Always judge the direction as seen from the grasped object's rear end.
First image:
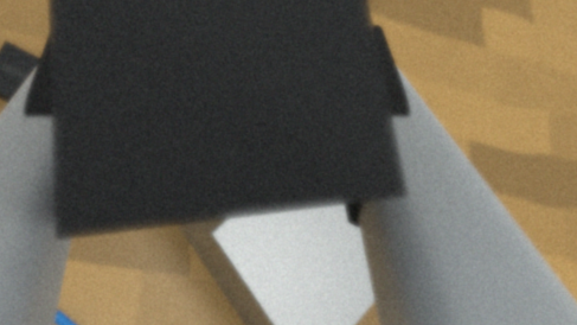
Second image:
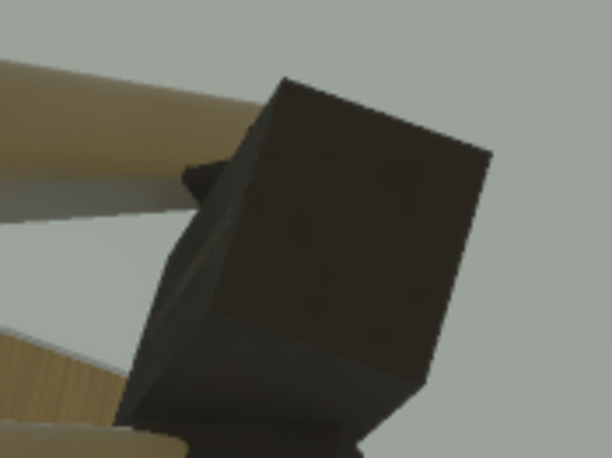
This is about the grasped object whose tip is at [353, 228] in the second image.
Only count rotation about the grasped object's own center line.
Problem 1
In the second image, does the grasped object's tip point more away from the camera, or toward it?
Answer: Toward

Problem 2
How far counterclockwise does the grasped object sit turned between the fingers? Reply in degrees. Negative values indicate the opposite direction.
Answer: 7
